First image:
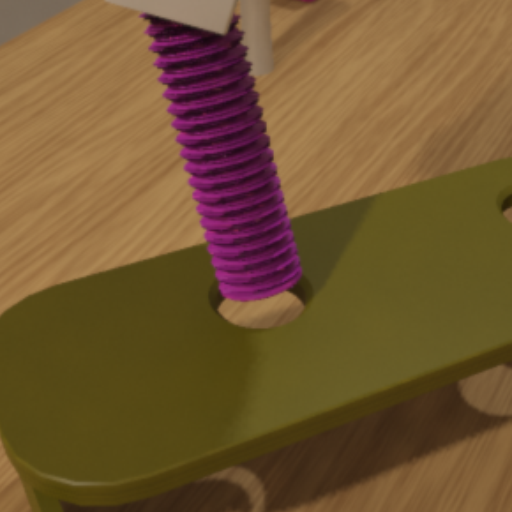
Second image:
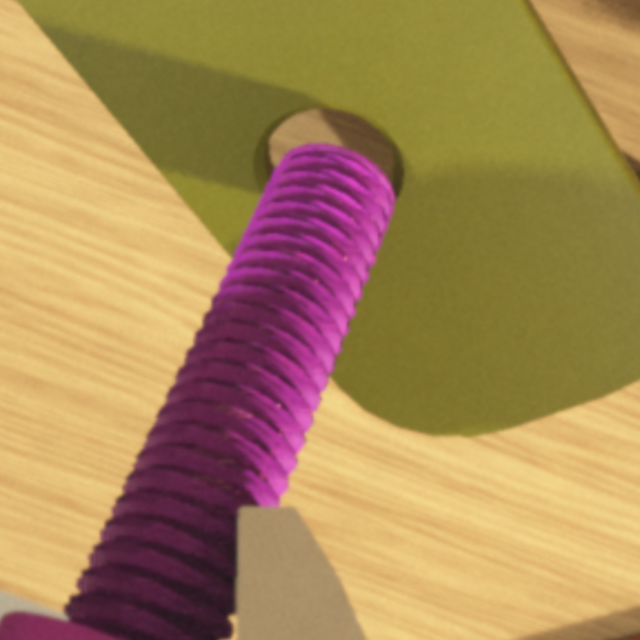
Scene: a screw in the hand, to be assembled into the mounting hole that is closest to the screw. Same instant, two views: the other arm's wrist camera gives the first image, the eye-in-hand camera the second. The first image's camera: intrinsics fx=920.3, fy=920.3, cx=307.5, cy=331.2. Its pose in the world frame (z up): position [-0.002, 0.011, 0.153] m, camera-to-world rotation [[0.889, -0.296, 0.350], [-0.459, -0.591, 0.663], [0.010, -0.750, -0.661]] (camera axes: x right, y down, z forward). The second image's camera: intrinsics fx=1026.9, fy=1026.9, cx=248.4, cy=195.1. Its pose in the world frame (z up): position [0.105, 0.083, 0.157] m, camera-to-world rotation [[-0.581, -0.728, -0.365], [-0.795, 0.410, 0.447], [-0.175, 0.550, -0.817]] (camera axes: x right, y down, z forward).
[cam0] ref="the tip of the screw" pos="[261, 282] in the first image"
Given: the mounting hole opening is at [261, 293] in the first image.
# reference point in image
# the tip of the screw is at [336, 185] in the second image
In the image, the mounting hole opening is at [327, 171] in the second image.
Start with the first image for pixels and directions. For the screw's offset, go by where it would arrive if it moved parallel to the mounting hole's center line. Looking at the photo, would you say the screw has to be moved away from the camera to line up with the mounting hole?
Yes
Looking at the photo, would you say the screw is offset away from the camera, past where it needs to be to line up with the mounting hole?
No
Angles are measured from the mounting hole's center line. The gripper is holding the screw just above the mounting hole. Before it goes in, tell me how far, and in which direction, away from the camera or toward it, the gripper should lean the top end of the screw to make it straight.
14 degrees, toward the camera
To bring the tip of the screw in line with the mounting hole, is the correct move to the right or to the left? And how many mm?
0.2 mm left
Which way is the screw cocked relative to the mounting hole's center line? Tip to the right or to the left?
Right
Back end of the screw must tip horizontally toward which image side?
Right
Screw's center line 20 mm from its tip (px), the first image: [234, 180]
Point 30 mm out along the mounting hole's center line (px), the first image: [256, 153]
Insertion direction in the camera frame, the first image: [-0.01, 0.75, 0.66]
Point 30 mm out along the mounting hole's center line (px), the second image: [296, 320]
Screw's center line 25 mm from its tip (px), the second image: [268, 343]
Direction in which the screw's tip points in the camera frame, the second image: [0.36, -0.72, 0.60]
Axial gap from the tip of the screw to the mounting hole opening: 3.8 mm
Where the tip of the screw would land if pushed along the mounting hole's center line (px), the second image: [339, 169]
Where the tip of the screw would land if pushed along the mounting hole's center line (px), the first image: [262, 298]
